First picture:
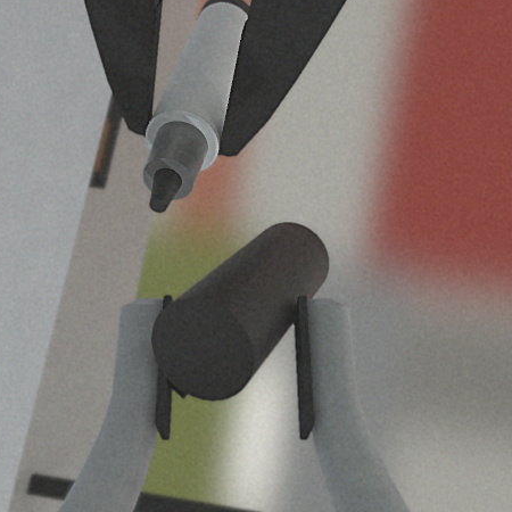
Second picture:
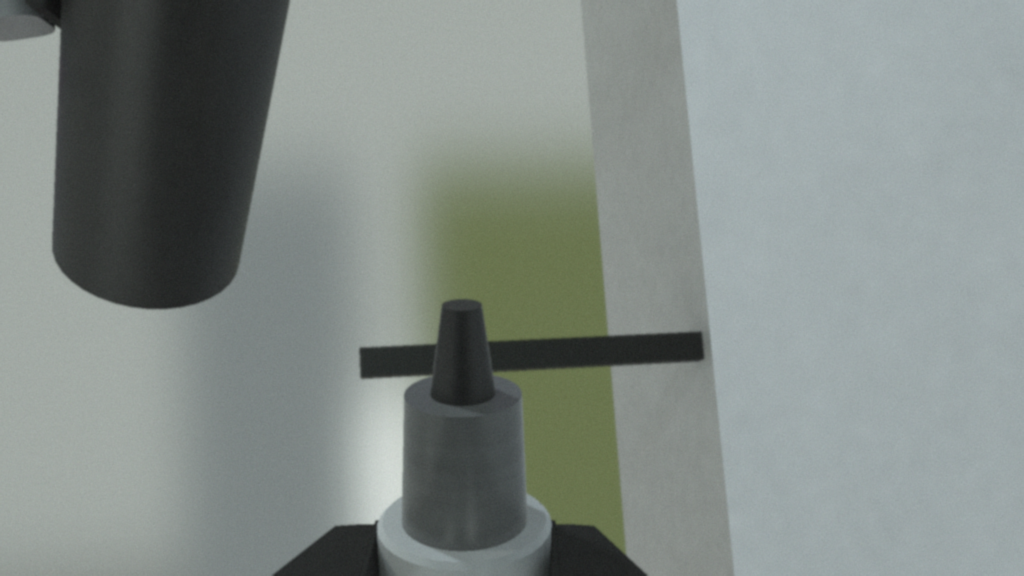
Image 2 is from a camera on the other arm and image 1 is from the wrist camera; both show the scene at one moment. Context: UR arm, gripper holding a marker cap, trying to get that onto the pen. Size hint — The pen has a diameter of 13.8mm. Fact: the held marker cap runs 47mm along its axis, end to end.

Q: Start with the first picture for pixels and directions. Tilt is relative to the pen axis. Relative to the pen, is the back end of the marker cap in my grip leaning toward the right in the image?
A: No

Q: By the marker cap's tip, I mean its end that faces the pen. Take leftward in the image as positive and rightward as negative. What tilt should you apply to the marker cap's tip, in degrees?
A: 19°

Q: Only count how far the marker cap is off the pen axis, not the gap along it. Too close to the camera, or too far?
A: Too far.

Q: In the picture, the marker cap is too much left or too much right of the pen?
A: Too much right

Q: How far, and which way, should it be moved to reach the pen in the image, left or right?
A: 32.0 mm left

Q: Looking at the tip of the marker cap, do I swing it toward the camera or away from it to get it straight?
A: Toward

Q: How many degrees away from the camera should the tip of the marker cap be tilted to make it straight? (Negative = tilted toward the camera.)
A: -22°
